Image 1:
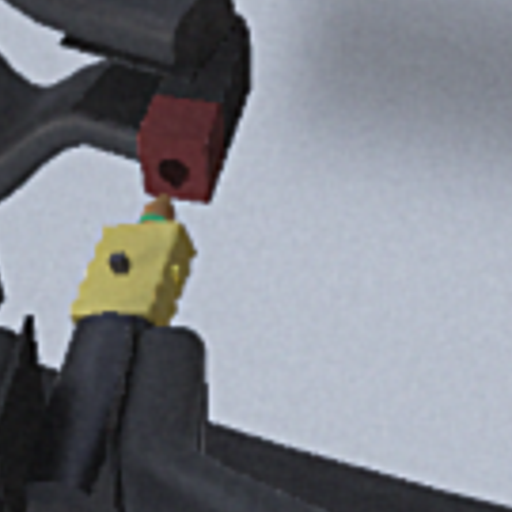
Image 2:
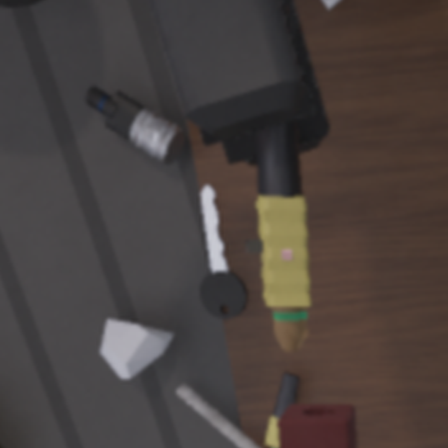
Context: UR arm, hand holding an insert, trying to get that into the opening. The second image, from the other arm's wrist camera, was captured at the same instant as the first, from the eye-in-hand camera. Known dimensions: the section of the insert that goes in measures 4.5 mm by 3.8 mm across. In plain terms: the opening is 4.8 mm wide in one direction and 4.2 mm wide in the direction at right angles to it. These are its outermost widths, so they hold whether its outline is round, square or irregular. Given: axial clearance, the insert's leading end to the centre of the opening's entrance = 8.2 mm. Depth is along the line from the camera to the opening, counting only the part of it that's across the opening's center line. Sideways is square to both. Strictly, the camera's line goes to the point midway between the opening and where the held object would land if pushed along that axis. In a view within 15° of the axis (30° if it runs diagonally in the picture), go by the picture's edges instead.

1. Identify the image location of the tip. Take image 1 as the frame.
[165, 199]
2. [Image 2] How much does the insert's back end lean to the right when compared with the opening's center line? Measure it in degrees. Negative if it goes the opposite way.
+1.4
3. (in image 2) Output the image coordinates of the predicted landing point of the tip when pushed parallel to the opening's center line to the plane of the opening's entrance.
[295, 409]
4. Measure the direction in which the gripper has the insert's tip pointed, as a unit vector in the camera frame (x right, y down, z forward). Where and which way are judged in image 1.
[0.20, -0.78, 0.59]
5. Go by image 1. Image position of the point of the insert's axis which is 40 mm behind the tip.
[56, 489]
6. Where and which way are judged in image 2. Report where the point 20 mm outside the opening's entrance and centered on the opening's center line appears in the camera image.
[305, 262]
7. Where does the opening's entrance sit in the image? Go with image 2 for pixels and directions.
[316, 411]
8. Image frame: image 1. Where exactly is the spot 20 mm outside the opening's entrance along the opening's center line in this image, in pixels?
[127, 291]
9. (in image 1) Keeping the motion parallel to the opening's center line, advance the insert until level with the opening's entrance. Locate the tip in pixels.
[183, 152]
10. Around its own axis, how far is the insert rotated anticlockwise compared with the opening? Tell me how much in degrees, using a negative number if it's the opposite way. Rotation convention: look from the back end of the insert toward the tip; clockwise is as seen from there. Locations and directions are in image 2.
+15.9
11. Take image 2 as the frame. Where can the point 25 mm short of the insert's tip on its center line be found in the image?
[277, 150]
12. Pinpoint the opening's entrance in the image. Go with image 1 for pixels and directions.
[173, 172]
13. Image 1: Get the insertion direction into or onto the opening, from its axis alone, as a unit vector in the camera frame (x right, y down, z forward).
[0.20, -0.77, 0.61]
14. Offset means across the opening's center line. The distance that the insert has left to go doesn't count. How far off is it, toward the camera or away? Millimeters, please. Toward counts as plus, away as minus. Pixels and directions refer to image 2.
-2.1 mm
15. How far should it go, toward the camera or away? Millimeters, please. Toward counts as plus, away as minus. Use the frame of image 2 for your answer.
+2.1 mm
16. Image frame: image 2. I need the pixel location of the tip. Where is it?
[290, 350]
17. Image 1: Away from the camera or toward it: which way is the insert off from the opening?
toward
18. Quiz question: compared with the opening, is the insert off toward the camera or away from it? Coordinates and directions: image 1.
Toward it
